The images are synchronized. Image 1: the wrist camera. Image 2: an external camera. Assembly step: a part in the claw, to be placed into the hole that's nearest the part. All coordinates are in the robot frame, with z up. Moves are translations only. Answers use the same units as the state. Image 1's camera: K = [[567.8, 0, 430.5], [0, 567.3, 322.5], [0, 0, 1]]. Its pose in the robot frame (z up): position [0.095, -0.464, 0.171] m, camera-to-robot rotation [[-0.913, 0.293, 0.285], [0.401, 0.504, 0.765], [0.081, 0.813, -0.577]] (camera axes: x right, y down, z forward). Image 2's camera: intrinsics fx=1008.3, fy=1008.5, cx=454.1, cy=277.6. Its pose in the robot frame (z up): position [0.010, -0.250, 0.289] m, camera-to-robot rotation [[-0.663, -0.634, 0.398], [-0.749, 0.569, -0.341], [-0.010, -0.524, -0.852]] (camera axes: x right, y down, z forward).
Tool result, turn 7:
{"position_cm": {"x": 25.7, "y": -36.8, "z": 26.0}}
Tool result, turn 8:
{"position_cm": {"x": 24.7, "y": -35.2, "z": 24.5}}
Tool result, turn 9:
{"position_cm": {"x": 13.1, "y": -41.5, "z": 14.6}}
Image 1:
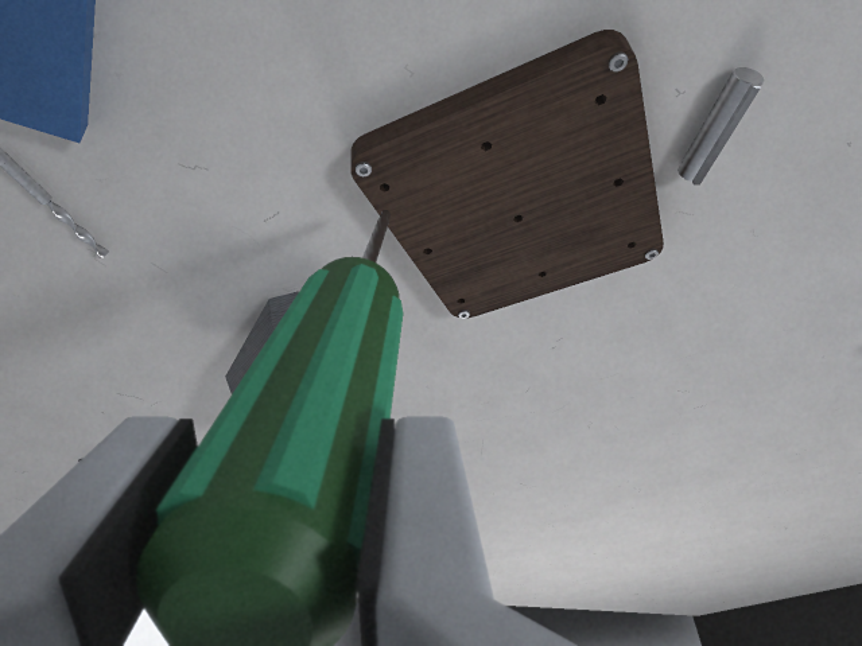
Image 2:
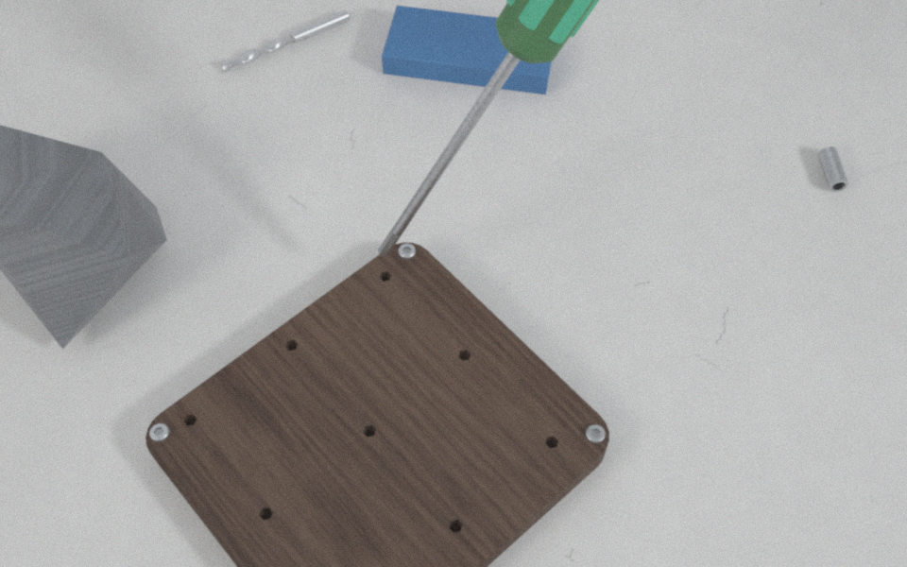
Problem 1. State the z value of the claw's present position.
14.6 cm
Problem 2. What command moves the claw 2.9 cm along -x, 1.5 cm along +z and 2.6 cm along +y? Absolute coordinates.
{"x": 10.2, "y": -38.9, "z": 16.1}
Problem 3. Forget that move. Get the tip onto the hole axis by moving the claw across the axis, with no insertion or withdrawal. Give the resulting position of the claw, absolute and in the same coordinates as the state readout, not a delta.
{"x": 13.1, "y": -41.5, "z": 14.6}
